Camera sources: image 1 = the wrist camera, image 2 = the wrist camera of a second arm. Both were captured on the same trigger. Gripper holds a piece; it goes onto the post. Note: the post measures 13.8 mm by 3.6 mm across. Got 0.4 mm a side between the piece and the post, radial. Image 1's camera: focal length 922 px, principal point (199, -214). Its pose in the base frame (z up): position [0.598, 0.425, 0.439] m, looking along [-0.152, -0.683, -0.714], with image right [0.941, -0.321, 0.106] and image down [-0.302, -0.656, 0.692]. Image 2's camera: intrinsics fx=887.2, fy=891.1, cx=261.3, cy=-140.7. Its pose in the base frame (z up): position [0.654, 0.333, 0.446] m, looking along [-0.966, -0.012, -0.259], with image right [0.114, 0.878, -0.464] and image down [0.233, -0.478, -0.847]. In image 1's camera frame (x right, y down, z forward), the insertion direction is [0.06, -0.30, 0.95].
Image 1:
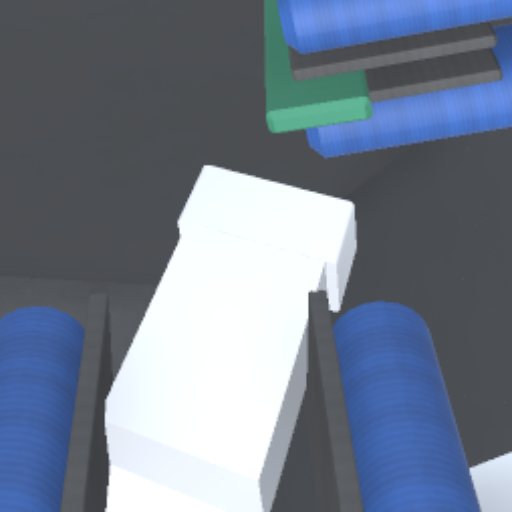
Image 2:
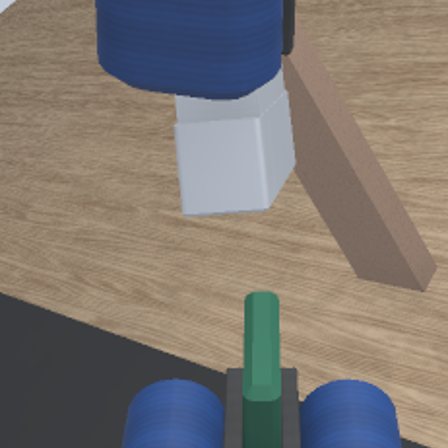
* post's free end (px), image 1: (319, 119)
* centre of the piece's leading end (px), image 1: (279, 204)
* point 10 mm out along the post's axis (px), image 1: (325, 173)
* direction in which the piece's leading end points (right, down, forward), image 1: [0.38, -0.46, 0.81]
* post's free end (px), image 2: (261, 334)
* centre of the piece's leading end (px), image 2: (244, 189)
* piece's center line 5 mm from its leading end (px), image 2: (238, 138)
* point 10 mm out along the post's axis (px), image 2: (261, 245)
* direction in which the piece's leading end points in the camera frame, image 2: [0.11, 0.98, -0.13]
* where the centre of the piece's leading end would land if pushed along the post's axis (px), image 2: (244, 291)
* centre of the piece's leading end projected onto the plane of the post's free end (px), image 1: (277, 137)

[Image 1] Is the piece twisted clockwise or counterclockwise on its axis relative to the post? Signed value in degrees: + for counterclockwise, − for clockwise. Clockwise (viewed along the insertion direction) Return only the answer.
-9

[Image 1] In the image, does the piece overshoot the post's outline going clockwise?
Yes.

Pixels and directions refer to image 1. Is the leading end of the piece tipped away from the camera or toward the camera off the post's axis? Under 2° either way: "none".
toward

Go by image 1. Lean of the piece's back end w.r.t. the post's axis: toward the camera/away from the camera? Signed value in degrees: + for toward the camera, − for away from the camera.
-10

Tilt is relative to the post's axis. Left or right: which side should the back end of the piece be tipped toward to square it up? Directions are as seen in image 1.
Right

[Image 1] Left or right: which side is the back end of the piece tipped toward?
Left

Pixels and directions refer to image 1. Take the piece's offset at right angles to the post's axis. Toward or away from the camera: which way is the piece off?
Away from the camera

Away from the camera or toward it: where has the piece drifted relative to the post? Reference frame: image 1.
Away from it

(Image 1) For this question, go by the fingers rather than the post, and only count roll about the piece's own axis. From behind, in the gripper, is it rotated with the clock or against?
against

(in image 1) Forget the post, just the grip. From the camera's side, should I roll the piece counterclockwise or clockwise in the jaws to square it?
clockwise

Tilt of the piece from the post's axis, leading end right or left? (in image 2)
right

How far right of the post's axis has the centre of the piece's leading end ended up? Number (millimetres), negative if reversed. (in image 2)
-1.7
